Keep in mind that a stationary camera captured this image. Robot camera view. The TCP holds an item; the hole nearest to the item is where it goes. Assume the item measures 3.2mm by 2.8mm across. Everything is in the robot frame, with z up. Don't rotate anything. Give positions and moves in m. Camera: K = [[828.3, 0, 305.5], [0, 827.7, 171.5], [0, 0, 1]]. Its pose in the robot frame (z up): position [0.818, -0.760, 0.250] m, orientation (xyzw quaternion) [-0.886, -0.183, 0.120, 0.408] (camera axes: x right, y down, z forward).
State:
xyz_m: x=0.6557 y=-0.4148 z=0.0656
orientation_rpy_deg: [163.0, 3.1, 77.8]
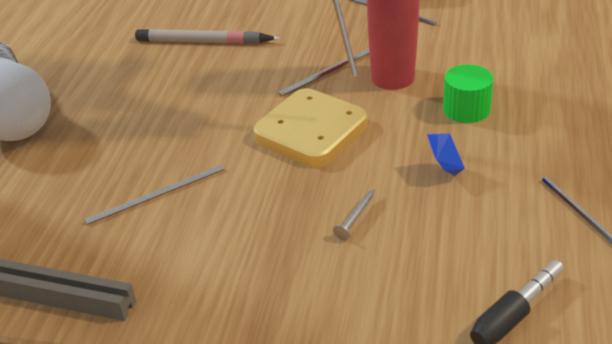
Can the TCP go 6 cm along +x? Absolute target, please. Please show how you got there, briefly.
Now at x=0.6557 y=-0.4148 z=0.0656
Move by x=0.0600 y=0.0000 z=0.0000
x: 0.6557 + 0.0600 = 0.7157
y: -0.4148 + 0.0000 = -0.4148
z: 0.0656 + 0.0000 = 0.0656
Answer: x=0.7157 y=-0.4148 z=0.0656
